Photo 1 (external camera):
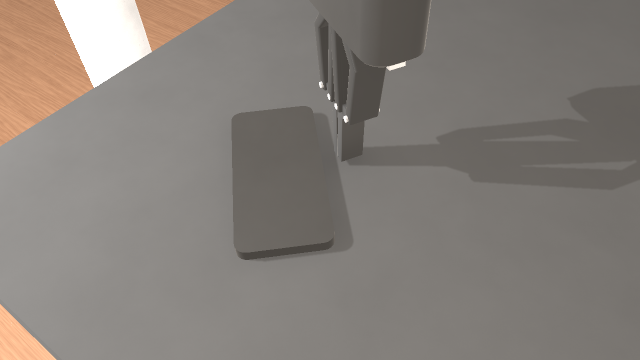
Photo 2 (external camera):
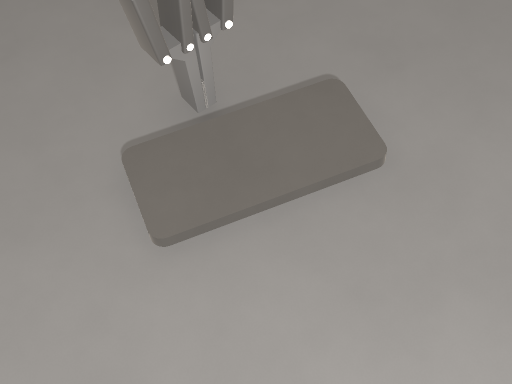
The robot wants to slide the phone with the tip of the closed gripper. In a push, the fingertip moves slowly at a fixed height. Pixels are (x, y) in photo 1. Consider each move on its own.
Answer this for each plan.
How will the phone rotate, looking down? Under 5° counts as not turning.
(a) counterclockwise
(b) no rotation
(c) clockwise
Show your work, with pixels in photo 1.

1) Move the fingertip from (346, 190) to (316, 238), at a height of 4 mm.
Center of mass: (278, 173)
Looking along the push, its line passes 54 mm left of the center of mass.
Pushing on the left turns it clockwise.
Answer: c

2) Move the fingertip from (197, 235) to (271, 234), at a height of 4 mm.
Center of mass: (278, 173)
Looking along the push, its line passes 57 mm right of the center of mass.
Pushing on the right turns it counterclockwise.
Answer: a

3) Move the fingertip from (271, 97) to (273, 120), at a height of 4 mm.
Center of mass: (278, 173)
The line of the push goes through the center of mass.
That leaves almost no lever to turn it.
Answer: b
